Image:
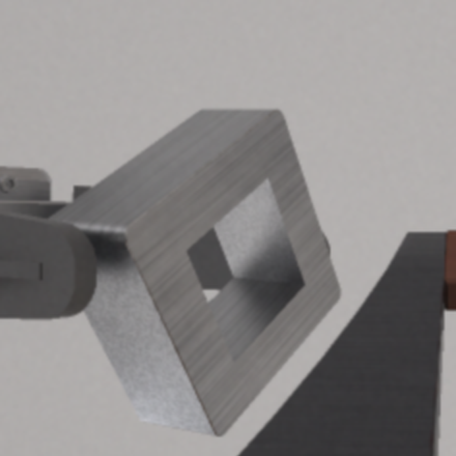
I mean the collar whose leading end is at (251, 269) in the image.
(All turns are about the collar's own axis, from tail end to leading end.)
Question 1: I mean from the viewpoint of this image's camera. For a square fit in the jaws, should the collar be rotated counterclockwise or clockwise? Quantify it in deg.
31.7 deg clockwise

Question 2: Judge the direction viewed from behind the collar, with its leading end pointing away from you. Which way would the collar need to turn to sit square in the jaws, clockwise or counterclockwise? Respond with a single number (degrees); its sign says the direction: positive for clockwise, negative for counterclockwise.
-31.7
